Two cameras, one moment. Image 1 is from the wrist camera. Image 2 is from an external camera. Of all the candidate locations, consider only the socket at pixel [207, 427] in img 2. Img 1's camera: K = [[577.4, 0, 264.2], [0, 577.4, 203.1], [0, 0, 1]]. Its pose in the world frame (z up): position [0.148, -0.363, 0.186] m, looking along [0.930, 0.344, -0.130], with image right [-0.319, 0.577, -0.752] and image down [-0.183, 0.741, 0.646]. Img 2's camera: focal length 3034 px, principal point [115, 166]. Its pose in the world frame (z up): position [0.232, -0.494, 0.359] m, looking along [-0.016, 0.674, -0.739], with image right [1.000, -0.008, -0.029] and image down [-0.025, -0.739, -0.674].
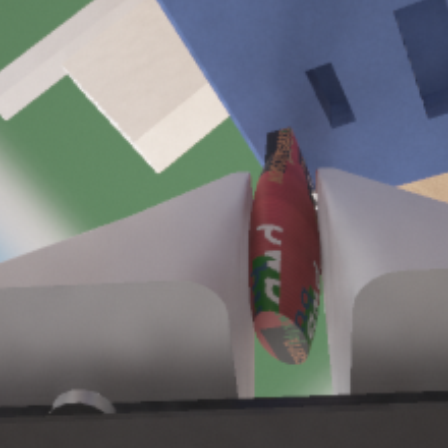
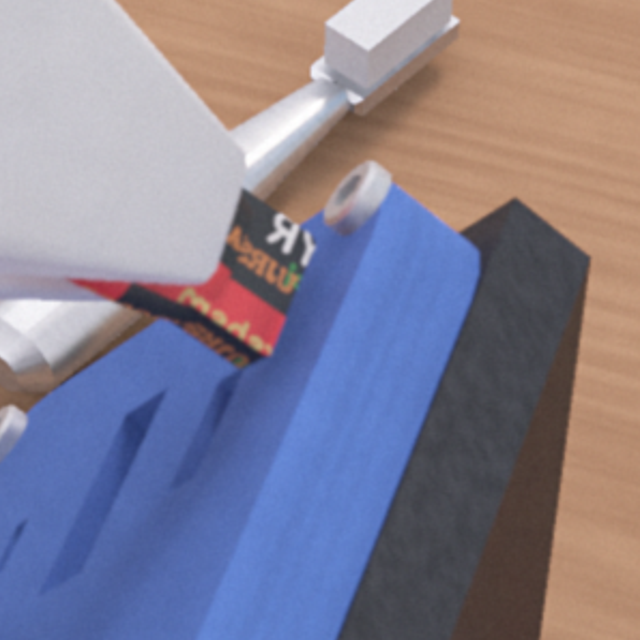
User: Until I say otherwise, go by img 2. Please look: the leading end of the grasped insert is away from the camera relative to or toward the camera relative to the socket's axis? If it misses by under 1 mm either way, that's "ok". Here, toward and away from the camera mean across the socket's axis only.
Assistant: toward

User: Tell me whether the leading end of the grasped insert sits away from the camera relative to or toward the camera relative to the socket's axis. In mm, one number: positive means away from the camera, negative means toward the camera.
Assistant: -3.6

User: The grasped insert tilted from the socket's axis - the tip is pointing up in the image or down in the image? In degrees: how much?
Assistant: 3° up

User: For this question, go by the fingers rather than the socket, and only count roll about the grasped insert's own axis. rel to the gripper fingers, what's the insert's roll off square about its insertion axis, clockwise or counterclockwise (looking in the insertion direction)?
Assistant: counterclockwise

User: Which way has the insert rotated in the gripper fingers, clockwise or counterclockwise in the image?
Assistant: Counterclockwise

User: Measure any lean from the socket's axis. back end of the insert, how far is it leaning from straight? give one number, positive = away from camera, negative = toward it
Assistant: -3°

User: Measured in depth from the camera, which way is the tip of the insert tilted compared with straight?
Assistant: Away from the camera
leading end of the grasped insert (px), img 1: [290, 155]
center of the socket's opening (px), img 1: [331, 97]
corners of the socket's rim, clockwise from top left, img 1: [304, 71], [330, 62], [356, 120], [332, 128]
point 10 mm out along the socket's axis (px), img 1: [334, 138]
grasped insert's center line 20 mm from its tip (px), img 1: [286, 242]
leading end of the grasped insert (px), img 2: [280, 305]
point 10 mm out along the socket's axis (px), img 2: [116, 358]
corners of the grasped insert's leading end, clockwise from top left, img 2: [290, 257], [316, 243], [270, 355], [244, 368]
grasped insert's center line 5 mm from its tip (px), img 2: [233, 272]
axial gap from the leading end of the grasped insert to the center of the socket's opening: 2.5 mm
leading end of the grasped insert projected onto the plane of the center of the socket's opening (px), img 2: [303, 323]
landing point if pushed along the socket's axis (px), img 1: [290, 146]

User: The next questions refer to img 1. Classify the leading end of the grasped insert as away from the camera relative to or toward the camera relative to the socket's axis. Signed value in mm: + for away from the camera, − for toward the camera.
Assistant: 10.1

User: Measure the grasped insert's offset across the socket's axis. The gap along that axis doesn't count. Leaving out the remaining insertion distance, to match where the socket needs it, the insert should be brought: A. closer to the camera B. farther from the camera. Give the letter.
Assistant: A
